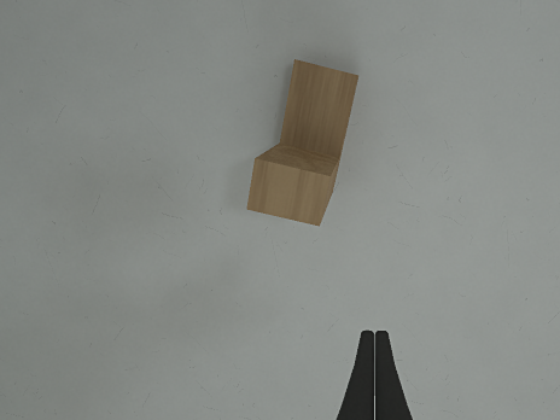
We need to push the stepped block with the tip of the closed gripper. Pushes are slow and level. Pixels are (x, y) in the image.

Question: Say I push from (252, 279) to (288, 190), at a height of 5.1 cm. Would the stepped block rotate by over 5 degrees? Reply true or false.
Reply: false

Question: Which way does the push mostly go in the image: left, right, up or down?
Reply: up
